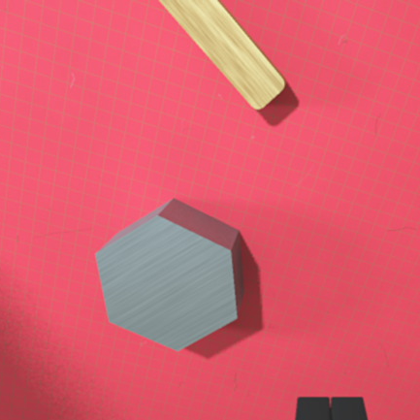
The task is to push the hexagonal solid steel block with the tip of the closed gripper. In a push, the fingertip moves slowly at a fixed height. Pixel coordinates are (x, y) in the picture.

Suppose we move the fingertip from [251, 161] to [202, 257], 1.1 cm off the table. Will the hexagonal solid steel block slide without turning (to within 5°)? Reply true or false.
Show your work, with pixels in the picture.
In the picture, it goes mostly down.
The center of mass is at [175, 274]. Projected to the push's height, it's at [178, 270].
The push's line passes right of the center of mass.
Pushing down, right of the center of mass, turns it clockwise.
Answer: false
